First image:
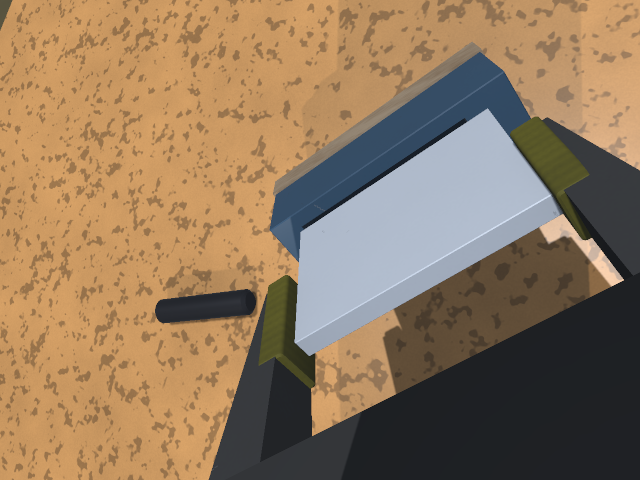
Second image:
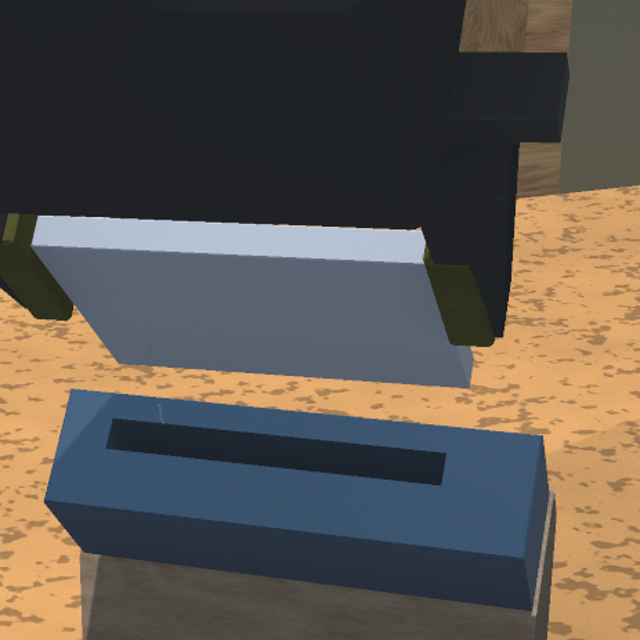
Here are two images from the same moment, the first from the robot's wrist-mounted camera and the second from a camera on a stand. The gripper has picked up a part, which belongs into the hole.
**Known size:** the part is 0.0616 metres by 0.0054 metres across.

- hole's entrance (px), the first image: (384, 182)
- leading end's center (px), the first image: (393, 180)
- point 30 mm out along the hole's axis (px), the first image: (394, 226)
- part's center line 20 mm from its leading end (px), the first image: (402, 217)
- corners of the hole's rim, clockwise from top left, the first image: (301, 226), (464, 117), (475, 133), (312, 239)
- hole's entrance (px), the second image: (271, 450)
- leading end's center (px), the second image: (290, 361)
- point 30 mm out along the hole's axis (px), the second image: (239, 381)
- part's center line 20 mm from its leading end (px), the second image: (265, 313)
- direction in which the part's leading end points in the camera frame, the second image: [0.30, 0.34, 0.89]
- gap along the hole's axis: 22 mm
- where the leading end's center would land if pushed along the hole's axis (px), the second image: (310, 413)
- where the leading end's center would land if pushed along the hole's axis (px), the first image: (385, 152)
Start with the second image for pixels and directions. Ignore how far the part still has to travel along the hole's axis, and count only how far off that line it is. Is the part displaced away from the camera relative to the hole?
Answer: Yes
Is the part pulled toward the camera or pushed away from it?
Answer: pushed
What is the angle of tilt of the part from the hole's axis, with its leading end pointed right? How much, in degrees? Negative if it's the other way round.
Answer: 2.9
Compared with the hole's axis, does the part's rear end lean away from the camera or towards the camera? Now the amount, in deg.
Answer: 1.5° towards
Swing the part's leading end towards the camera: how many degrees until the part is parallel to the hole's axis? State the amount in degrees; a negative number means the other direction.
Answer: 1.5
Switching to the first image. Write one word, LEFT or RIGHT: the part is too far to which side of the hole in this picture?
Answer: RIGHT
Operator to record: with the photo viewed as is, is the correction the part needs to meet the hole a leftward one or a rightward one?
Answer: Leftward
